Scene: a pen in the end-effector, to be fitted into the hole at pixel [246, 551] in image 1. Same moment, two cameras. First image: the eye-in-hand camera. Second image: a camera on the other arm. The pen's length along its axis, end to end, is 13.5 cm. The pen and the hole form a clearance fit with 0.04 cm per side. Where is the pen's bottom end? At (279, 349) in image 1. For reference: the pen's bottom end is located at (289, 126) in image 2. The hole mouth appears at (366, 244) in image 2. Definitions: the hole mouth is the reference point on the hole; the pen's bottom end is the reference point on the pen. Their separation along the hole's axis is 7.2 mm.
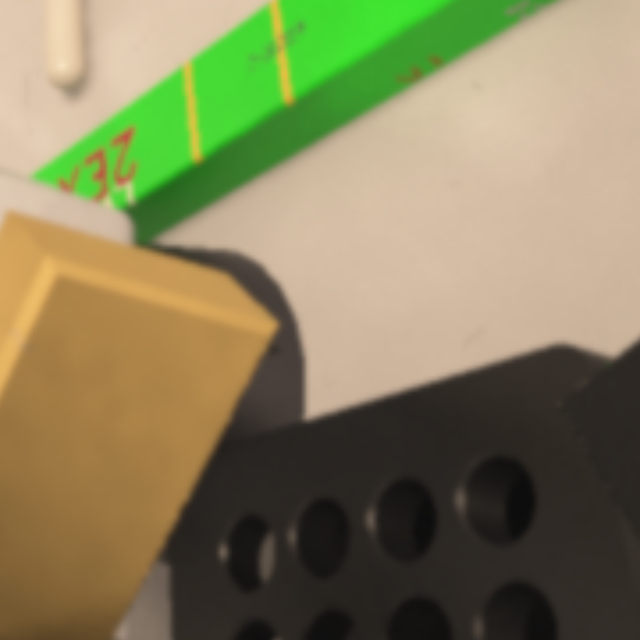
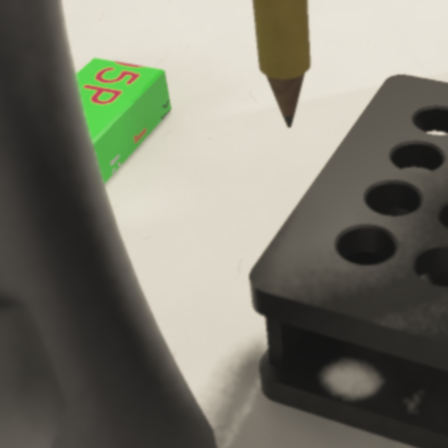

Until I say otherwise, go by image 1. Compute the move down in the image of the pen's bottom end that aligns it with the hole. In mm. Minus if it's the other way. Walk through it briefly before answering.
Leading end at (279, 349), hole at (246, 551)
Gap along the axis ≈ 7.2 mm
Pushed straight in, it lands at (326, 363)
Its miss has a component of 203.7 px up in the image
Scale that way ≈ 7.43 px/mm
Offset = 203.7 / 7.43 = 27.4 mm
Answer: +27.4
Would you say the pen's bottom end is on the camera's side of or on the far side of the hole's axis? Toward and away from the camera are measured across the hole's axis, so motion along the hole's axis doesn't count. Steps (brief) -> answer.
Image 1: leading end at (279, 349), hole at (246, 551)
Image 2: leading end at (289, 126), hole at (366, 244)
Let g be the gap along the axis, d the offset away from image 1's camera, and s the offset downward in image 1
s ≈ -27.4 mm
In image 1 it looks -0.6 mm out along the axis: 0.8 g + 0.6 d + 0.04 s = -0.6
In image 2 it looks 21.5 mm out along the axis: 0.76 g - 0.49 d - 0.43 s = 21.5
Solving: g = 7.2 mm, d = -8.7 mm
Answer: camera's side
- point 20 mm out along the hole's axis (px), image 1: (117, 517)
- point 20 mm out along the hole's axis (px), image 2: (368, 144)
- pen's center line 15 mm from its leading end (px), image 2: (283, 51)
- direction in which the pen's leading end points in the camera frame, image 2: [0.03, 0.69, 0.72]
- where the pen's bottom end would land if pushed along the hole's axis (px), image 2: (291, 159)
